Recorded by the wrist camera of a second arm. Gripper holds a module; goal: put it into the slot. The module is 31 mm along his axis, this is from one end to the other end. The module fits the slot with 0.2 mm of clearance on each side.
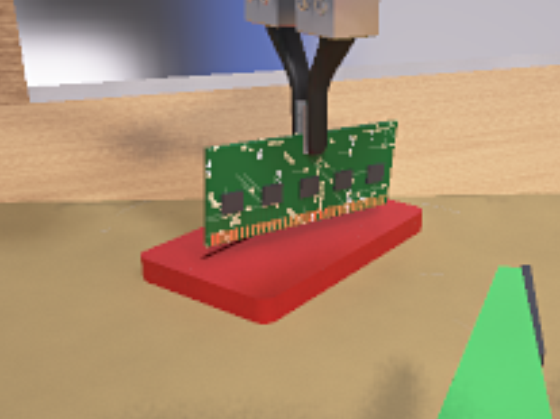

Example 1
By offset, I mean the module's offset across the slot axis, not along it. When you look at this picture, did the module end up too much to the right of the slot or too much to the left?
right

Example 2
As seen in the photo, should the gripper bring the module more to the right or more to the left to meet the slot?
It should bring it more to the left.

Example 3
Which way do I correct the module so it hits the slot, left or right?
left

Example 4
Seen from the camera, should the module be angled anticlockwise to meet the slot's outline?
Yes

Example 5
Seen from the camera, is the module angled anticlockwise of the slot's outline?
No

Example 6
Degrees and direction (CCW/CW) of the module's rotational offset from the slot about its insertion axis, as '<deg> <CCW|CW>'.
16 CW

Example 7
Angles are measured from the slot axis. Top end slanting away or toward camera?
toward

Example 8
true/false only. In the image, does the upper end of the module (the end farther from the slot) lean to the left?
false

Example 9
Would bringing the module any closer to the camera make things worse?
Yes

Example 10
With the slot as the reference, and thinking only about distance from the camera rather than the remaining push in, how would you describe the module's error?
Closer to the camera than the target
